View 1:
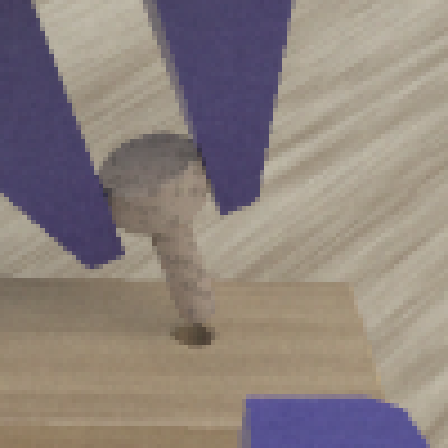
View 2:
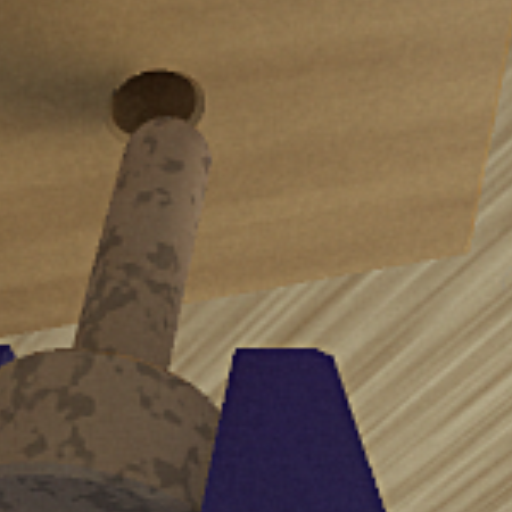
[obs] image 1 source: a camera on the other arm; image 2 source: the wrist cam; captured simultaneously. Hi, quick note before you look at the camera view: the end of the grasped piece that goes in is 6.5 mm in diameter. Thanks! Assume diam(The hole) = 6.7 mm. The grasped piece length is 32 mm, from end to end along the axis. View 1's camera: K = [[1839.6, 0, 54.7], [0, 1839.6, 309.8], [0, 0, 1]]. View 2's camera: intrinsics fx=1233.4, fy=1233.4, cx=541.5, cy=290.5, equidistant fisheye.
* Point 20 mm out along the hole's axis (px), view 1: (204,228)
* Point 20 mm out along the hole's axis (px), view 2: (203,309)
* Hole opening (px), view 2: (154,109)
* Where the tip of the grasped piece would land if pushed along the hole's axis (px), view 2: (169,105)

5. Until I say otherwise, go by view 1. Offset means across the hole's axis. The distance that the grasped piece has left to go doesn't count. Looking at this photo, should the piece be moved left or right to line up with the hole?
It should be moved left.
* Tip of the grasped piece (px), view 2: (175,129)

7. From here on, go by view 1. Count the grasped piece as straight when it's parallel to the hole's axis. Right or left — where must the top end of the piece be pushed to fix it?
It must be pushed to the right.

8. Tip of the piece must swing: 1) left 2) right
1
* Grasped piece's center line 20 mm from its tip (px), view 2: (120,357)

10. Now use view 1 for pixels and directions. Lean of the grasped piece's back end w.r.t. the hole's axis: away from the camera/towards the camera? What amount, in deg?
8° towards
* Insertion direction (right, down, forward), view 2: [-0.36, -0.74, 0.56]
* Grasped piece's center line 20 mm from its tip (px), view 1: (168,224)
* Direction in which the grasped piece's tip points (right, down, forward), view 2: [0.00, -0.81, 0.59]
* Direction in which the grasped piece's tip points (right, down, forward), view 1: [0.31, 0.73, 0.61]
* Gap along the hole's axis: 2.8 mm
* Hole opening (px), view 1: (193,333)
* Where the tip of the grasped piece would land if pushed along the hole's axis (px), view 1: (199,332)
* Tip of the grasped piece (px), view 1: (201,318)
